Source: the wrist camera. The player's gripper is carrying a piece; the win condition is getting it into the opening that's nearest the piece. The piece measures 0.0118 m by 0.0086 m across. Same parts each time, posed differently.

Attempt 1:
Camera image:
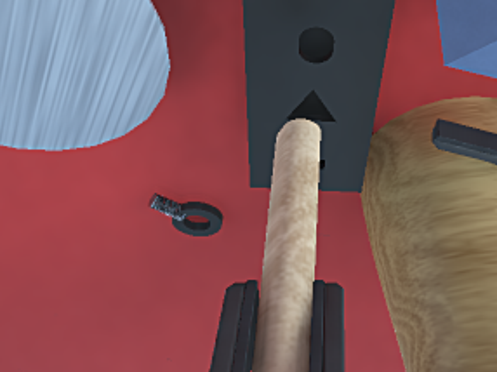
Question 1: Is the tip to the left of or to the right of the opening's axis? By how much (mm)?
left, 3.1 mm

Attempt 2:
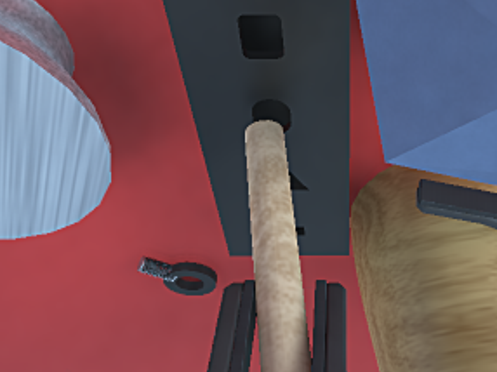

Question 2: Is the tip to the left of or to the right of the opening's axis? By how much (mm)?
left, 1.1 mm

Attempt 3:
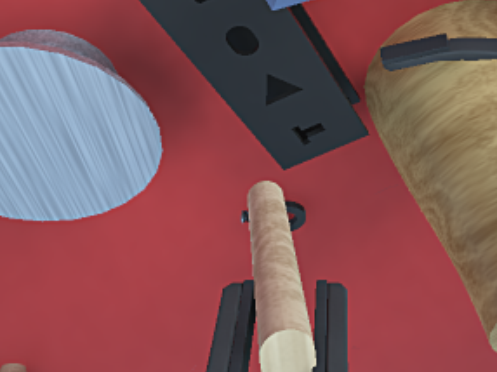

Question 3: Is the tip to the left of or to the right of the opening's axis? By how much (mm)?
right, 4.0 mm

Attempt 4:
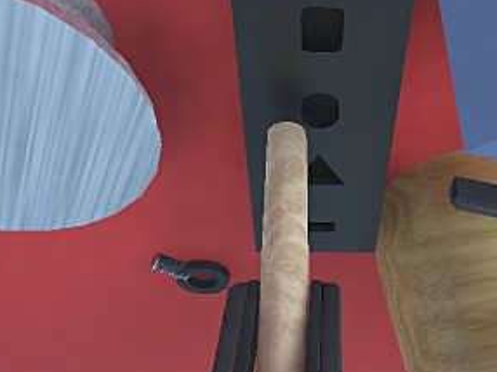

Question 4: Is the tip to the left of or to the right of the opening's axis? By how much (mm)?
left, 7.3 mm

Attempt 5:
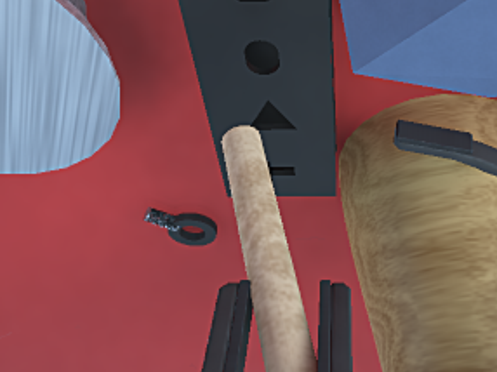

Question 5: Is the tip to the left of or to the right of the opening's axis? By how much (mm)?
left, 2.0 mm

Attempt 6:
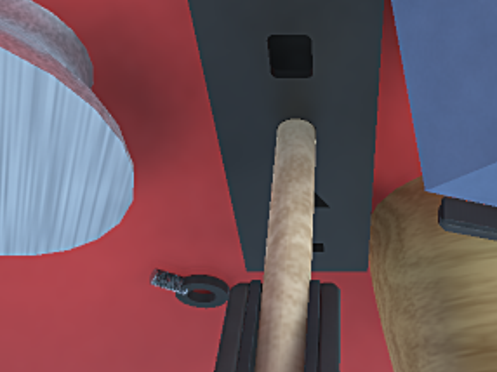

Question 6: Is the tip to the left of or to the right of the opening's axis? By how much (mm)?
0.0 mm

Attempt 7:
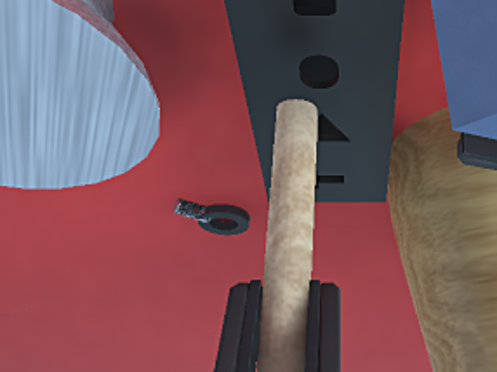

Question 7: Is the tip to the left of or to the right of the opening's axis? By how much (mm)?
left, 4.3 mm

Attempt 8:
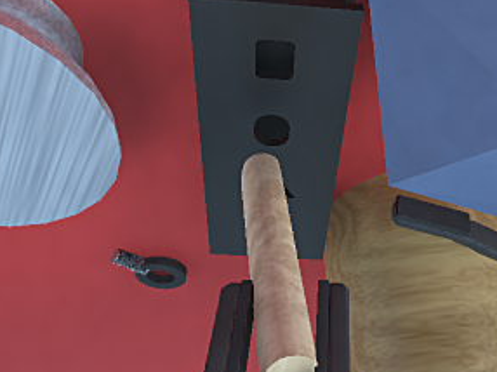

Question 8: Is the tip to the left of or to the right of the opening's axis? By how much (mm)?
left, 1.6 mm
